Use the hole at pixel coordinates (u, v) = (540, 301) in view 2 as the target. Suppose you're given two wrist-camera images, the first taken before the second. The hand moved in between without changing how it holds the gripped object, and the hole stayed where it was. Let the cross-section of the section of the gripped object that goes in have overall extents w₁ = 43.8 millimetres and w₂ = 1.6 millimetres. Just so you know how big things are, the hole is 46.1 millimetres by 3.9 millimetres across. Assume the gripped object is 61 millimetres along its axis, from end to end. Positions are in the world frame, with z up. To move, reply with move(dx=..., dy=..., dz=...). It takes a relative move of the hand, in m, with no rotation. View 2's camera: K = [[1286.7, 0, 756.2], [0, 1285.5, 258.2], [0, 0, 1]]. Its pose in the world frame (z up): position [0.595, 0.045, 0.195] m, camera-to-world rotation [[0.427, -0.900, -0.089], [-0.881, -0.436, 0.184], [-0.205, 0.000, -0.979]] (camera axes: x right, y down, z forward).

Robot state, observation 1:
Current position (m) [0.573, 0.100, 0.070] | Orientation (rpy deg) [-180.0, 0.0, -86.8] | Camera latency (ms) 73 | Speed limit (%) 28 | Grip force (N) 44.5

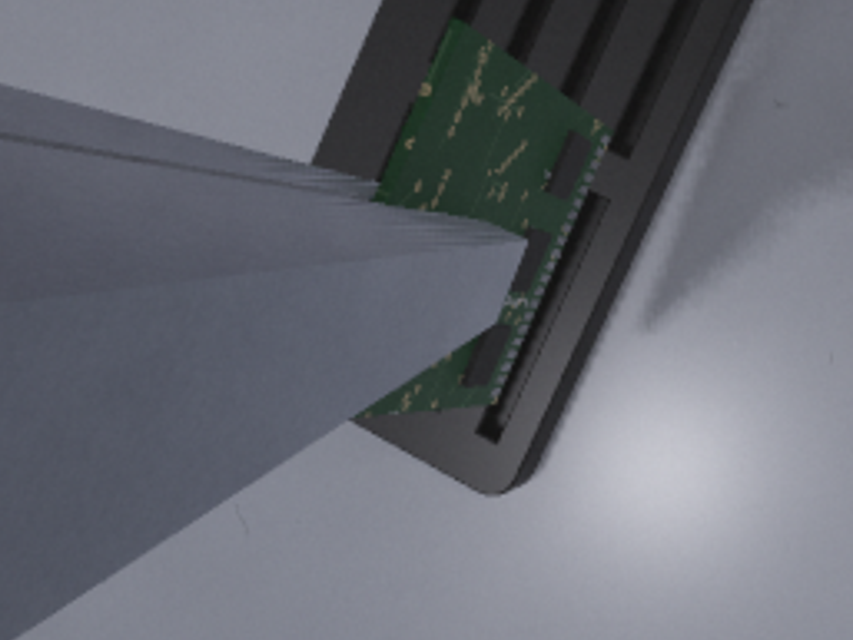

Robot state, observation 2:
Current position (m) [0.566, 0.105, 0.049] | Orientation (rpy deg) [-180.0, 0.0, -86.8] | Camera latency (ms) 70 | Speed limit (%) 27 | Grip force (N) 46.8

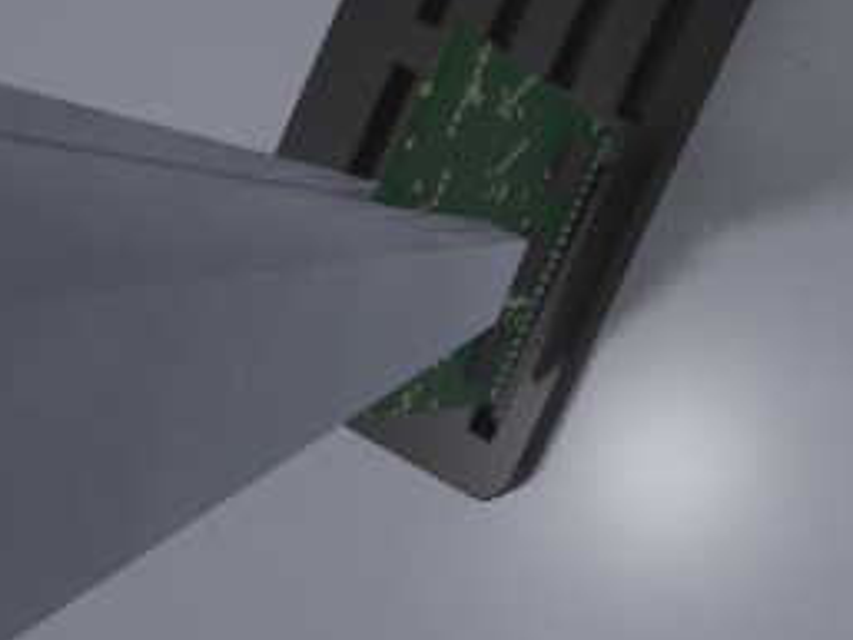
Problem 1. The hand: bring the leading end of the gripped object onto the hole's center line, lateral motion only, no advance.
move(dx=-0.007, dy=0.002, dz=0.000)
